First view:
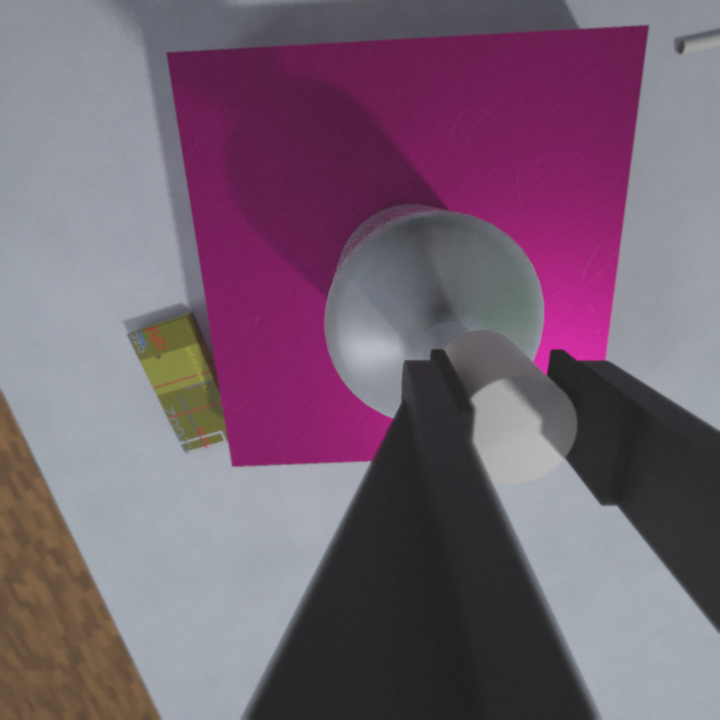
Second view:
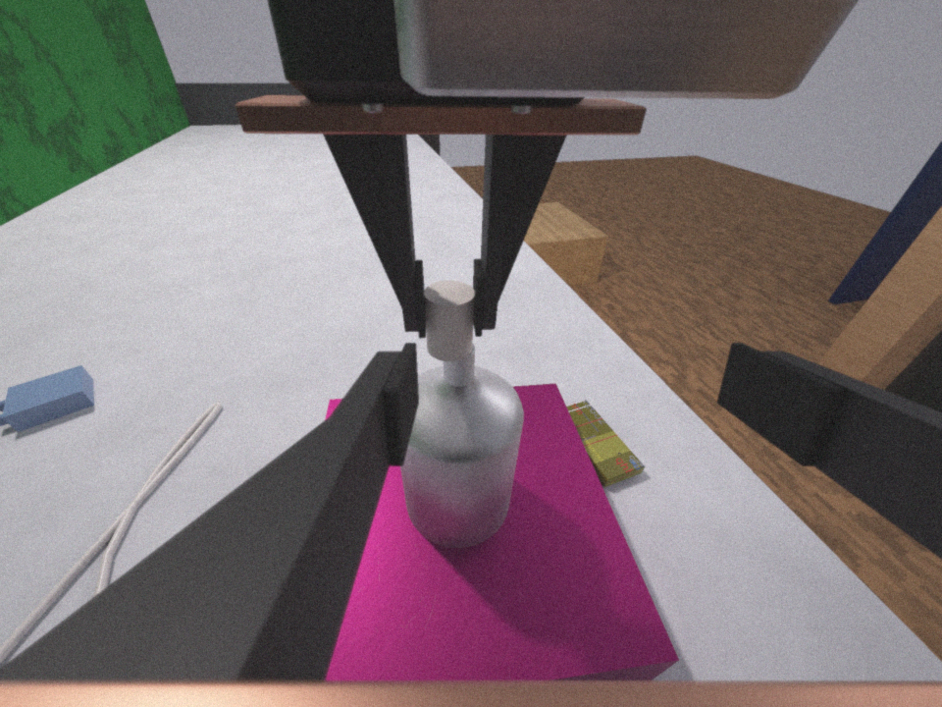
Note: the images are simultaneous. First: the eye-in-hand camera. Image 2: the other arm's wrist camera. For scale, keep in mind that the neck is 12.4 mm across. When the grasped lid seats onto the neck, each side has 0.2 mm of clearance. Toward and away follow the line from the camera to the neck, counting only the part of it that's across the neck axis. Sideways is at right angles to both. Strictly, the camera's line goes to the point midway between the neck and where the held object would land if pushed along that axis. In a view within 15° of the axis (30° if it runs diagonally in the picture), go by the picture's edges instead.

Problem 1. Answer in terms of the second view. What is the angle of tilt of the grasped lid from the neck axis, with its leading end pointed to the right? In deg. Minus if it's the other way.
-0.3

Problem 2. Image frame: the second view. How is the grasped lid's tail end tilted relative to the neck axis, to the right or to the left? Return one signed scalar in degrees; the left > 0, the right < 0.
-0.3
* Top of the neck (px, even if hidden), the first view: (459, 372)

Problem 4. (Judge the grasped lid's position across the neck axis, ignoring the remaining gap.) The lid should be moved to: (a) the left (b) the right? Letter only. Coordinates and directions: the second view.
b

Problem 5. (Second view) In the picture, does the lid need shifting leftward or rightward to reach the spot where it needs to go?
It needs shifting rightward.
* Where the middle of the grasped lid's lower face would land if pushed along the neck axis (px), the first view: (478, 372)

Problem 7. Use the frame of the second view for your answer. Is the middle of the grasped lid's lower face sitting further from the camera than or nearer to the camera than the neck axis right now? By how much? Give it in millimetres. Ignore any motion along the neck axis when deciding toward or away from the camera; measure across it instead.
0 mm
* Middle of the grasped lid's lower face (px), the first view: (478, 373)
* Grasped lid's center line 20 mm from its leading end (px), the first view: (508, 419)
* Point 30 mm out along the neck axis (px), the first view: (503, 453)
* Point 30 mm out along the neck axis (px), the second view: (459, 276)
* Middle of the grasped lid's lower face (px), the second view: (449, 347)
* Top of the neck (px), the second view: (459, 347)
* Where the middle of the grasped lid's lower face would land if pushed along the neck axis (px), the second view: (449, 348)

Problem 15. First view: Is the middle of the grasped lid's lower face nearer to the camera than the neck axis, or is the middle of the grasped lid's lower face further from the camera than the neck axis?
Further
